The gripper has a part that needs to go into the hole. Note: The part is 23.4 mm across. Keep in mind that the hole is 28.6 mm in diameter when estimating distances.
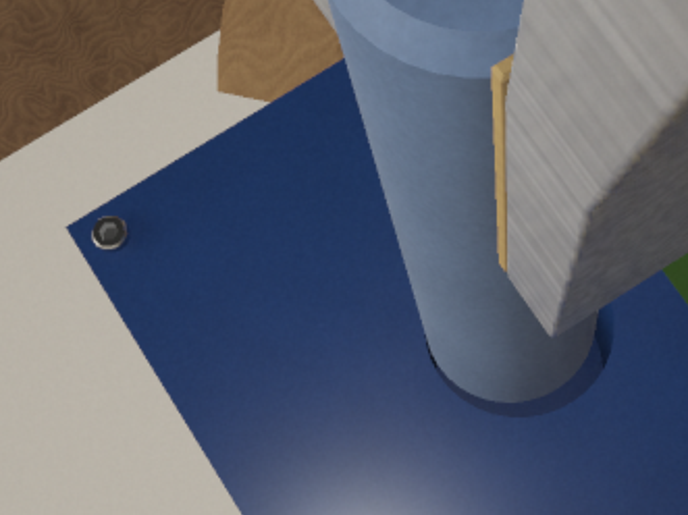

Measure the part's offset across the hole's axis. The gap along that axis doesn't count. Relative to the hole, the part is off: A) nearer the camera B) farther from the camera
A
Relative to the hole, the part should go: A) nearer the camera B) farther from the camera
B
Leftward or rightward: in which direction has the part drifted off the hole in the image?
Leftward
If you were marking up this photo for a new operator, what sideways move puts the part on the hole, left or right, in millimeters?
Right, 1.3 mm
